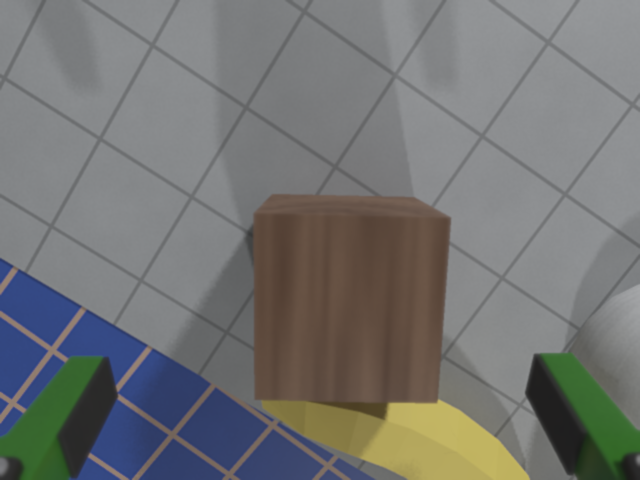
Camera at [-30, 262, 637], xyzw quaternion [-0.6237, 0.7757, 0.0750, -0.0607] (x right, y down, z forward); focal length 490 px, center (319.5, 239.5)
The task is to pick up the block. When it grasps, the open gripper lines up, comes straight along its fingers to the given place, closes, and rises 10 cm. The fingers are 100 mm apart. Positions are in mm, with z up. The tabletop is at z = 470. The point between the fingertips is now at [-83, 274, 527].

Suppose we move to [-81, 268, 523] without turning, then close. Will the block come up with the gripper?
No
